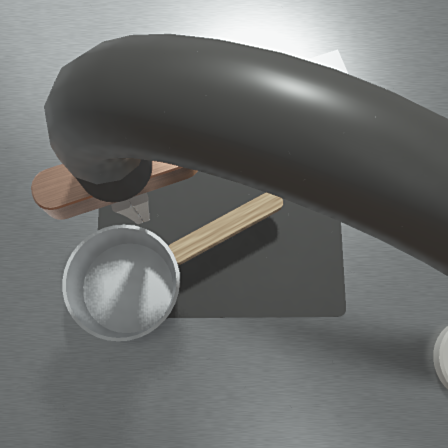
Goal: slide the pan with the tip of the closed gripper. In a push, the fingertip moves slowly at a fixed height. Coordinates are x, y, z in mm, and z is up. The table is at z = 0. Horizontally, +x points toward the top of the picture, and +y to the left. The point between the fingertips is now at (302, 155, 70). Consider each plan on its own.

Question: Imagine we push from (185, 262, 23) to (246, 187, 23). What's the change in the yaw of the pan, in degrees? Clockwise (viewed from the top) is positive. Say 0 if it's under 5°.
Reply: 13

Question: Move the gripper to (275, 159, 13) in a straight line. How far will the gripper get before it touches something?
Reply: About 24 mm

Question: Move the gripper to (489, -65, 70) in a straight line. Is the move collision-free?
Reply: Yes

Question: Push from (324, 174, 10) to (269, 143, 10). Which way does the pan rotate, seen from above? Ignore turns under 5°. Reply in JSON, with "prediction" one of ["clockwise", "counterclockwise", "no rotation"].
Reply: {"prediction": "clockwise"}

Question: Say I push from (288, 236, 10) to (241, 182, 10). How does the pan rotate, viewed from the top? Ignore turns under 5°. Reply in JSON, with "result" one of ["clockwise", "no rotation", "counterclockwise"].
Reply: {"result": "counterclockwise"}

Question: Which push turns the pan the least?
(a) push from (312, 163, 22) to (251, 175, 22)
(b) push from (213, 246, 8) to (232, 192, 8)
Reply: (b)

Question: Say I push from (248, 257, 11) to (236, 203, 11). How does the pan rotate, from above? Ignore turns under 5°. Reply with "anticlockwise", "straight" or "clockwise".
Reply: anticlockwise

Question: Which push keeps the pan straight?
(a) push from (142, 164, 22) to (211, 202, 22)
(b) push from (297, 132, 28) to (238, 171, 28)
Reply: (b)

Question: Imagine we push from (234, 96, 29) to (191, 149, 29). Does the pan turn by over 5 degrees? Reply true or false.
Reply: true

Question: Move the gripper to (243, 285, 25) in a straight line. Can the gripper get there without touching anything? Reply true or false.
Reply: false

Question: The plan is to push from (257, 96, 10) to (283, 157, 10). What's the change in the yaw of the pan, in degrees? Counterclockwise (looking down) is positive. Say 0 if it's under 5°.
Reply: 40

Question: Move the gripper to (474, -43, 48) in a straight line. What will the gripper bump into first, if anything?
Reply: Nothing

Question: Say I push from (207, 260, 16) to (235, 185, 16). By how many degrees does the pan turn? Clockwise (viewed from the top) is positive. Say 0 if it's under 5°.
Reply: 0

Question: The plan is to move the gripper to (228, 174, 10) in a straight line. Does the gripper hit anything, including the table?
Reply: No.
